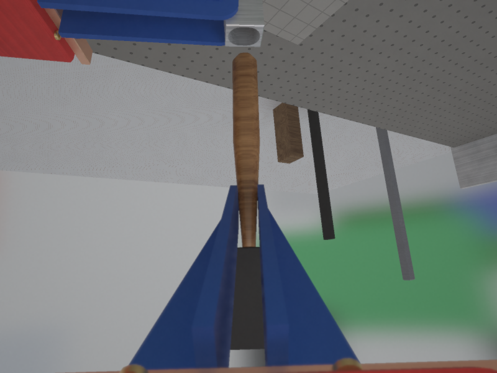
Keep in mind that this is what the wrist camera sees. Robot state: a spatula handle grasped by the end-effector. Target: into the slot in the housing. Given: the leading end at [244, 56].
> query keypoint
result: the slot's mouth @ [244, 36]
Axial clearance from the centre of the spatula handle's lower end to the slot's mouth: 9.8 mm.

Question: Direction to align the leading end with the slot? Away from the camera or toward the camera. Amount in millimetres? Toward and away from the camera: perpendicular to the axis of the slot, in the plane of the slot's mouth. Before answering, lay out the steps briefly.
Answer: Leading end at [244, 56], slot at [244, 36]
Gap along the axis ≈ 9.8 mm
Pushed straight in, it lands at [243, 40]
Its miss has a component of 4.0 px away from the camera
Scale that way ≈ 1.29 px/mm
Offset = 4.0 / 1.29 = 3.1 mm
Final answer: Toward, 3.1 mm

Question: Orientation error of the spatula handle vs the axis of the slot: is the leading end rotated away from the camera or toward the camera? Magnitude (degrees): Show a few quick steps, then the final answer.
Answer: Leading end at [244, 56]
50 mm back along its center line: [246, 140]
If it were straight, that would be at [250, 143]
The difference has a component of 3.1 px toward the camera
At about 0.77 px/mm, that's 3.1 / 0.77 = 4.0 mm
Its tail end leans asin(4.0 / 50) = 5° that way, so its leading end points away from the camera
Final answer: Away, 5 degrees

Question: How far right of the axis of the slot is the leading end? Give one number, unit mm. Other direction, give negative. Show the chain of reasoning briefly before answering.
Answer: Leading end at [244, 56], slot at [244, 36]
Gap along the axis ≈ 9.8 mm
Pushed straight in, it lands at [243, 40]
Its miss has a component of 1.0 px left
Scale that way ≈ 1.85 px/mm
Offset = 1.0 / 1.85 = 0.5 mm
Final answer: -0.5

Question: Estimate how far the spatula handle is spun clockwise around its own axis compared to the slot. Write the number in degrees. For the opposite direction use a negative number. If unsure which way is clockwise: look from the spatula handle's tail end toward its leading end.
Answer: -7

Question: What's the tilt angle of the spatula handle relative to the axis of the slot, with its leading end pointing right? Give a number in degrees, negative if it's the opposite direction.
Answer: +2

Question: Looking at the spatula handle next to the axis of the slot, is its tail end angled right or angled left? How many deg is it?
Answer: Left, 2 degrees

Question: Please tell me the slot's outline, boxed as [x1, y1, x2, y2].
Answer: [228, 27, 260, 45]

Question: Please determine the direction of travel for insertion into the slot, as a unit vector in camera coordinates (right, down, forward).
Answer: [-0.07, -0.97, 0.24]

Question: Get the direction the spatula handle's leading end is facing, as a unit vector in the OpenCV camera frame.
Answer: [-0.03, -0.95, 0.32]
